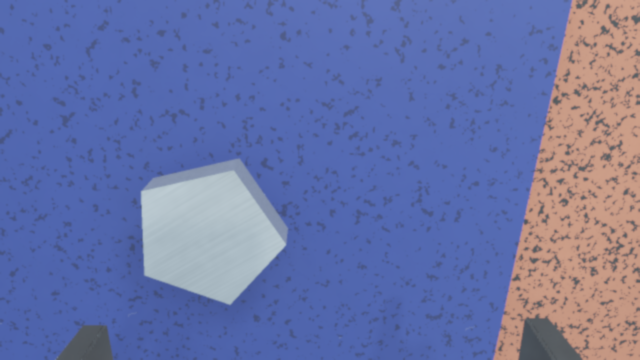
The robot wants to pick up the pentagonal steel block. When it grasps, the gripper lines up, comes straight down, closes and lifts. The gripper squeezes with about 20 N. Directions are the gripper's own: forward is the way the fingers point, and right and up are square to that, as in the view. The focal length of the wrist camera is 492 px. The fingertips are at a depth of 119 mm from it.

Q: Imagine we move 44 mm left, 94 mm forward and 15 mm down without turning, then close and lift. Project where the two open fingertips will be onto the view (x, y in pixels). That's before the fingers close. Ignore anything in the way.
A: (97, 235) and (327, 231)

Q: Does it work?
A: Yes.

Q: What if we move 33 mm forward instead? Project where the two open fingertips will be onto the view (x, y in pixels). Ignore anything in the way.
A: (152, 276) and (478, 271)

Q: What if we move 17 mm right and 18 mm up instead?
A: (174, 283) and (603, 276)

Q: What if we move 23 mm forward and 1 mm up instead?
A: (141, 290) and (489, 285)

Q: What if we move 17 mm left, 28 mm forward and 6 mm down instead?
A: (92, 305) and (424, 300)
